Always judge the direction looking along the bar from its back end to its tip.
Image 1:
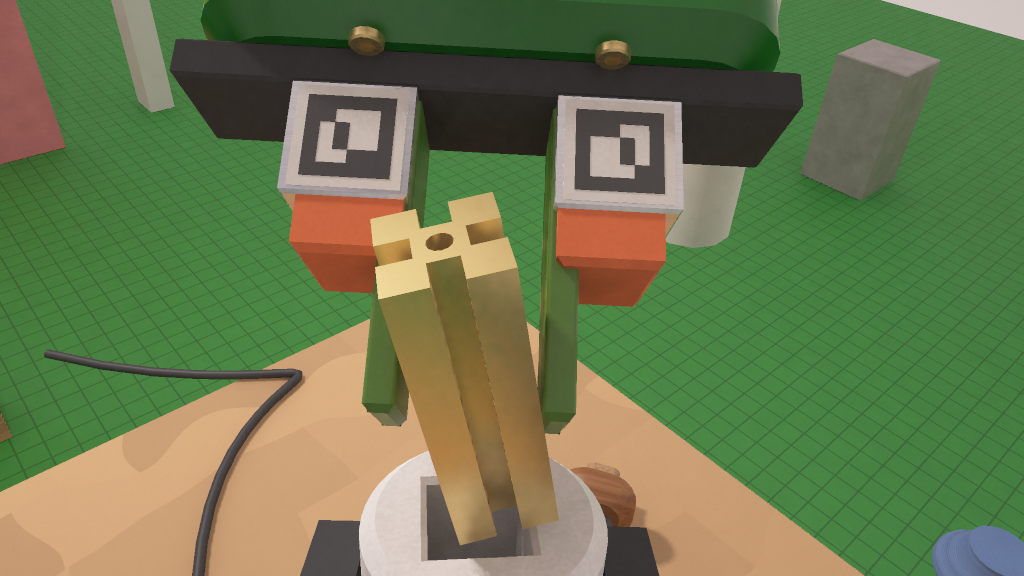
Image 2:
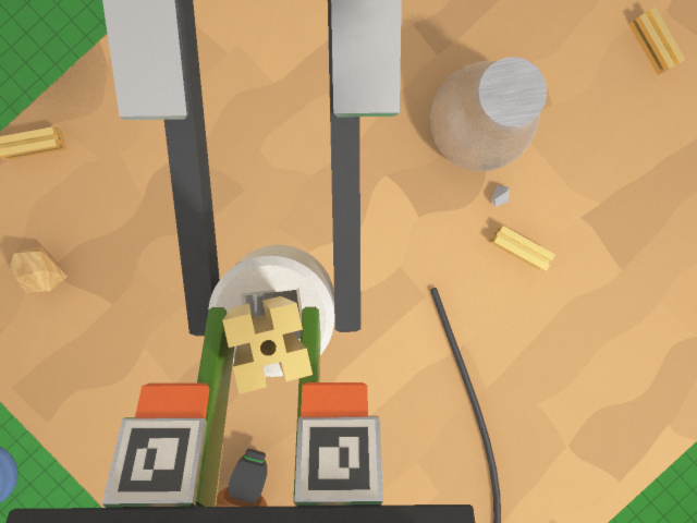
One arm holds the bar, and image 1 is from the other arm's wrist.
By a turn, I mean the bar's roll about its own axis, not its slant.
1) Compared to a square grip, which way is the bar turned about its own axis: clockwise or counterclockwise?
counterclockwise

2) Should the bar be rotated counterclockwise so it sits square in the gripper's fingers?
no
